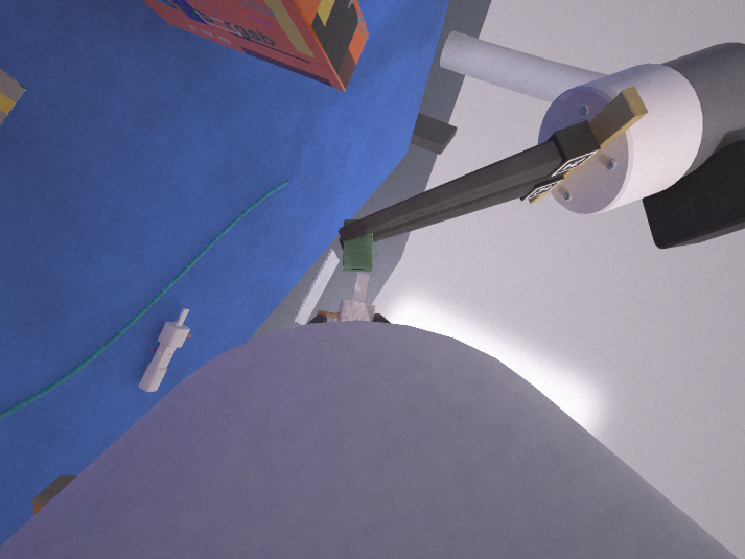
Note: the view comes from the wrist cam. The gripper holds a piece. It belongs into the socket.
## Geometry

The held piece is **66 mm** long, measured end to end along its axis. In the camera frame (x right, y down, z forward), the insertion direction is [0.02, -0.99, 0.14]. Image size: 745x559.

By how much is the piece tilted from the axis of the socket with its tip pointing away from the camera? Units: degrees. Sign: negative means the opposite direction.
-5
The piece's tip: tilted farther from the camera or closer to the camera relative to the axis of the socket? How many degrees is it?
Closer, 5°
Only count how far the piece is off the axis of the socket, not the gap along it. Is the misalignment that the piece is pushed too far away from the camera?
No
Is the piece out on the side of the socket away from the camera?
No
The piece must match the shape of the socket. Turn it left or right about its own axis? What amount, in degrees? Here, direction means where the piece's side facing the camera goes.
Hard to tell from this view: somewhere between 41° left and 0°. A closer look or another angle would help.
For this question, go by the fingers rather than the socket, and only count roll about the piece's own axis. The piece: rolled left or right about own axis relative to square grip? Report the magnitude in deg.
Unclear from this view: probably between 16° left and 25° right. I'd look again from closer, or from another side.
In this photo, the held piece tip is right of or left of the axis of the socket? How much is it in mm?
Right, 2.8 mm
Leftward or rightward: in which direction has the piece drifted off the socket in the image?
Rightward
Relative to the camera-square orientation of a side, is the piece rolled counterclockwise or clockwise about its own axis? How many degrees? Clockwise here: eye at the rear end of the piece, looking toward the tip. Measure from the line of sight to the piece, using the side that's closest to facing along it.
Unclear from this view: somewhere between 21° clockwise and 20° counterclockwise. I'd look again from closer, or from another side.
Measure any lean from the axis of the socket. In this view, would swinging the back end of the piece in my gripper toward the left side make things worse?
Yes
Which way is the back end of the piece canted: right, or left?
It's canted left.
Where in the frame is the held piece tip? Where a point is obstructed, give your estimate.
(363, 274)
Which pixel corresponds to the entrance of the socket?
(357, 269)
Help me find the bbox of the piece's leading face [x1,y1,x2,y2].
[357, 272, 369, 275]
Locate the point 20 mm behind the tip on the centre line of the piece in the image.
(355, 316)
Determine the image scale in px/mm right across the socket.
2.0
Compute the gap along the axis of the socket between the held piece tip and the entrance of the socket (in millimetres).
4.7 mm
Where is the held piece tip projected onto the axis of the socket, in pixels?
(357, 278)
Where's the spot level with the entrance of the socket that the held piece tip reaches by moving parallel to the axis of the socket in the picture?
(363, 264)
